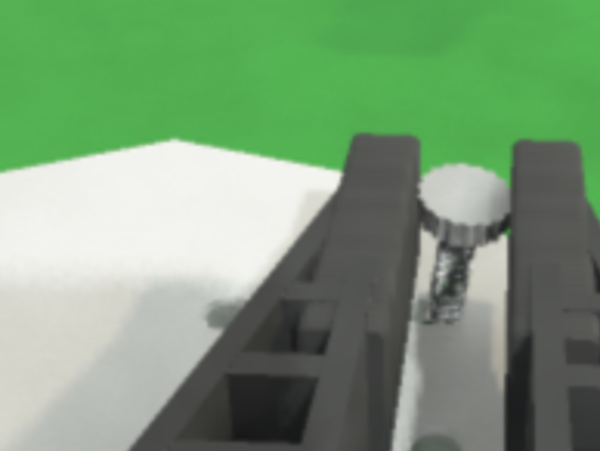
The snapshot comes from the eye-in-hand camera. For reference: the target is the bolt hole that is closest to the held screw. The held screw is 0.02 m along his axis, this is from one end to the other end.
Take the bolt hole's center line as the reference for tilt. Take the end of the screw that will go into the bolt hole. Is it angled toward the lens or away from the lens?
Away from the lens

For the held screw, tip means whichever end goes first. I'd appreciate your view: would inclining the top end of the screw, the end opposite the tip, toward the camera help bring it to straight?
No

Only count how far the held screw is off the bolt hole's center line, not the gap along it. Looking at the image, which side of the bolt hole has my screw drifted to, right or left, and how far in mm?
Right, 2.1 mm

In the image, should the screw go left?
Yes

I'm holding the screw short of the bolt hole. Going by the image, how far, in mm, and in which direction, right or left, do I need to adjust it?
2.1 mm, left

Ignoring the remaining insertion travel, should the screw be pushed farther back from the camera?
Yes.

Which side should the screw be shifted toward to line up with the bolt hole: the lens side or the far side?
the far side

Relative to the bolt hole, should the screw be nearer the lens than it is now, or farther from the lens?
Farther

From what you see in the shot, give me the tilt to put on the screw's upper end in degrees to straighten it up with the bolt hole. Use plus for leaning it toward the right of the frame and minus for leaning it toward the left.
-7°

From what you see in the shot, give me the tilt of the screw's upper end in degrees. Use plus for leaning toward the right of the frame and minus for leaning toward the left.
7°

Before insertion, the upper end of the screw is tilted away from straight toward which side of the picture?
Right
